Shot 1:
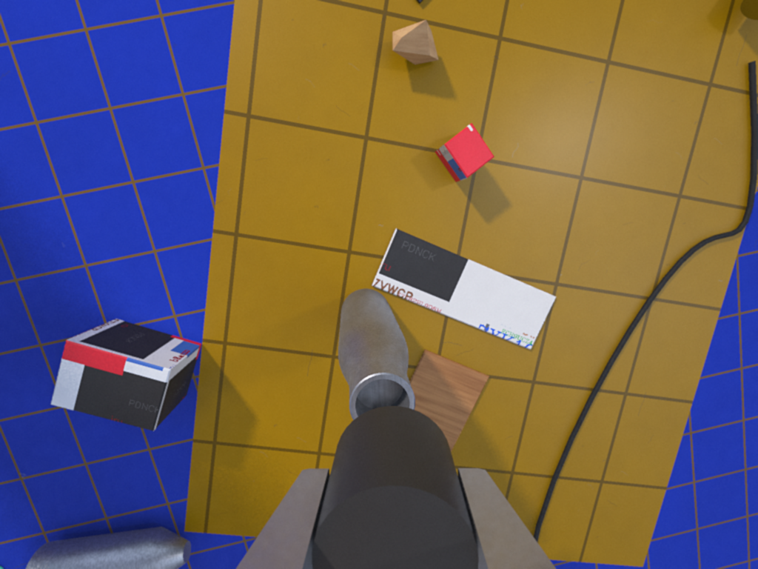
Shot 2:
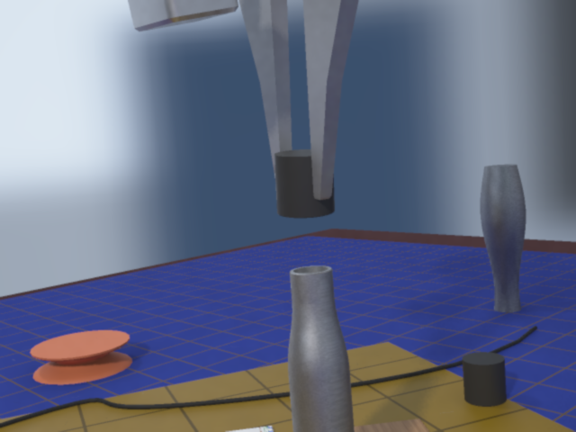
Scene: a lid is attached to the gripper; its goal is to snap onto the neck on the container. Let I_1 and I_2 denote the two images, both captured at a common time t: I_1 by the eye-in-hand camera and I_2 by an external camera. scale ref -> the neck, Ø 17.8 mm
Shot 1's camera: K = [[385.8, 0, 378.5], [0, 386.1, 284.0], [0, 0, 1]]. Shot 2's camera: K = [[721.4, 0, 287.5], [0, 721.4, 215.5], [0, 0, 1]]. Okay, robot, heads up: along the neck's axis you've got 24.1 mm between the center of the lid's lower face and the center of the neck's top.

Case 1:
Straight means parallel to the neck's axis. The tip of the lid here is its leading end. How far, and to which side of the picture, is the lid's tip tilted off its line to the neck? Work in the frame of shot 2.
2° to the left
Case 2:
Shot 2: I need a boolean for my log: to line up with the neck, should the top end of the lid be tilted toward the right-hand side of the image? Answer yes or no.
no
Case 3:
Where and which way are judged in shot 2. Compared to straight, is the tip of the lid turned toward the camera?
No
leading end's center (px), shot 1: (393, 459)
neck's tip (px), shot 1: (382, 404)
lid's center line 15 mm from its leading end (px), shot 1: (393, 513)
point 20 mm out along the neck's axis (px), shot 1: (390, 448)
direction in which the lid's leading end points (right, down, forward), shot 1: [0.03, -0.14, 0.99]
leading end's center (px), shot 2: (306, 212)
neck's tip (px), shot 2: (310, 269)
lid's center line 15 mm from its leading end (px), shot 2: (304, 176)
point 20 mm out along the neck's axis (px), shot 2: (307, 222)
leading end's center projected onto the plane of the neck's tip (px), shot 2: (310, 269)
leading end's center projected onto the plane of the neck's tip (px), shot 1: (382, 404)
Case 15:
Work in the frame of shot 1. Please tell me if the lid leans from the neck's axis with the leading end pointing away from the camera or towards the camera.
away
